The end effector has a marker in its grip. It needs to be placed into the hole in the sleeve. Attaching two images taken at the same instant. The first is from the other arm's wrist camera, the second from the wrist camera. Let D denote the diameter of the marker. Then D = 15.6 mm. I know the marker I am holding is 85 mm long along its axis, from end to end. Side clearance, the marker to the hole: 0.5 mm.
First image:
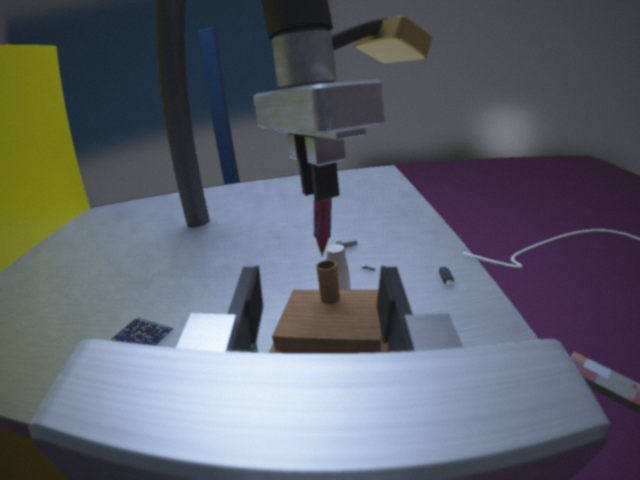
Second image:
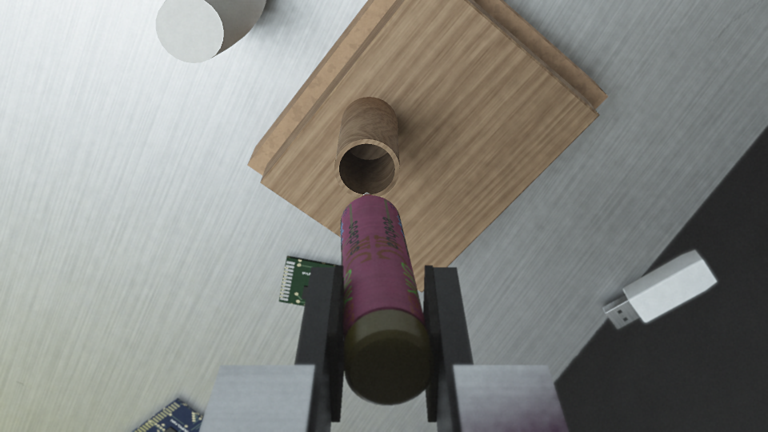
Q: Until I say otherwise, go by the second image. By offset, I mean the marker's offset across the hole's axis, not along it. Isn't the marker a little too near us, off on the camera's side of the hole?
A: No
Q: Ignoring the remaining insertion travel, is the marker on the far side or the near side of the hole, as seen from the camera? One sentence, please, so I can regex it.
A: It is on the far side.
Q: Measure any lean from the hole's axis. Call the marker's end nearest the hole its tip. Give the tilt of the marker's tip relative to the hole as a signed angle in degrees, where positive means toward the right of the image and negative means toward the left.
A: -3.7°
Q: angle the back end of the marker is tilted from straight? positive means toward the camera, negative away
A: +6.1°
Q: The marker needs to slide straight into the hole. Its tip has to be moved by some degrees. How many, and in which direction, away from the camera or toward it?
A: 6.1 degrees, toward the camera.
